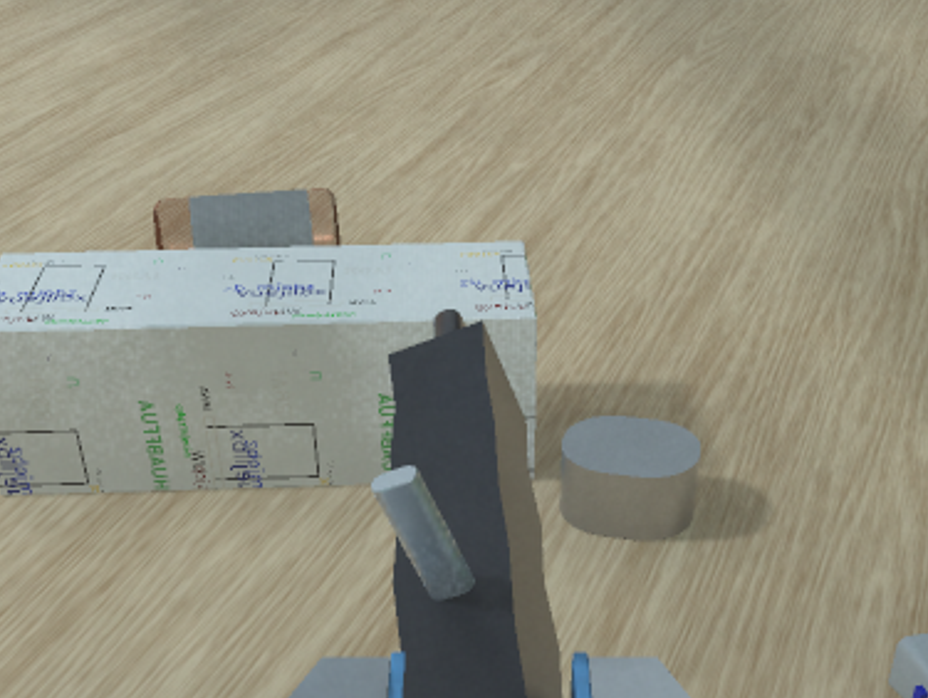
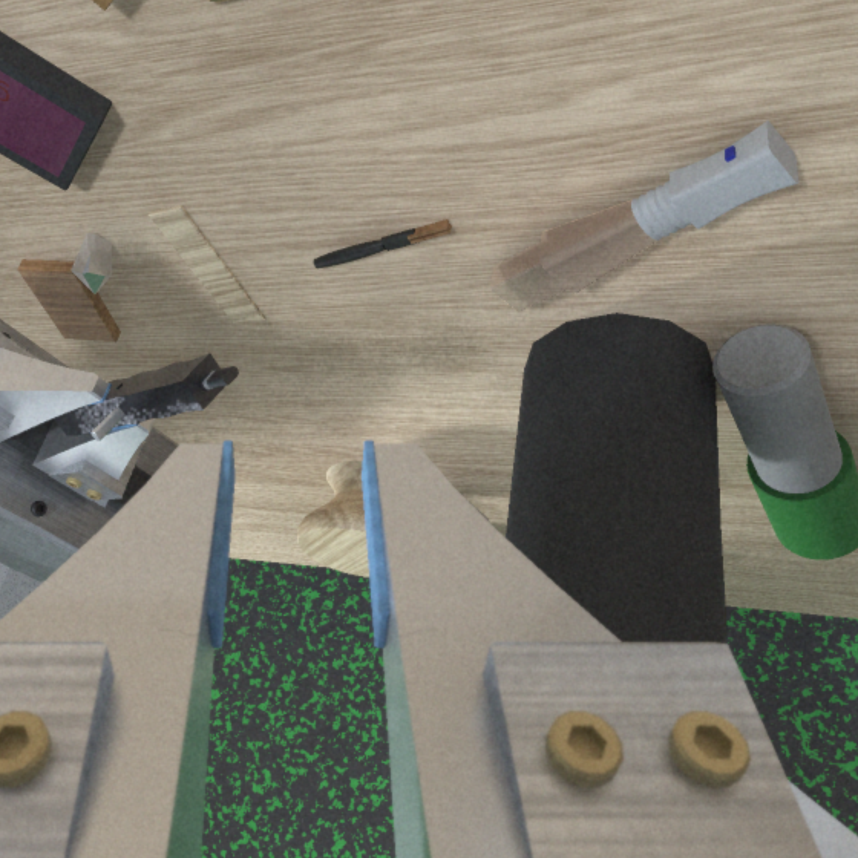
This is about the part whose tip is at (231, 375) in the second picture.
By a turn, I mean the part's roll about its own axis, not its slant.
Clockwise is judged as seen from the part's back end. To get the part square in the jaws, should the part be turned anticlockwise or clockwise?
clockwise

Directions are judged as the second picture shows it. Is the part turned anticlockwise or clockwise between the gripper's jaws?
clockwise

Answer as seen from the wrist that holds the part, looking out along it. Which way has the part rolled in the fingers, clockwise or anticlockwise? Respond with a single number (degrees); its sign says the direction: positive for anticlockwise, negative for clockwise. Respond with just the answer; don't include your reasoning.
20.4

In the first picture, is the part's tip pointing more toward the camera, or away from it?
away

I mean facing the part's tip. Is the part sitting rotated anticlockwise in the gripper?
no
